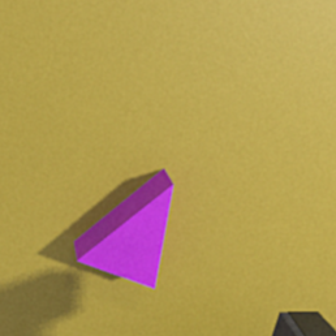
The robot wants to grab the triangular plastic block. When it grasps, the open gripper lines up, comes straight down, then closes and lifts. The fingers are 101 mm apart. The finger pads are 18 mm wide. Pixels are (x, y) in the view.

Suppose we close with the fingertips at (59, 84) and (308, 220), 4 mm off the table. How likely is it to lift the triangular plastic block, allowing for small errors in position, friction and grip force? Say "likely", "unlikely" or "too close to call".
too close to call
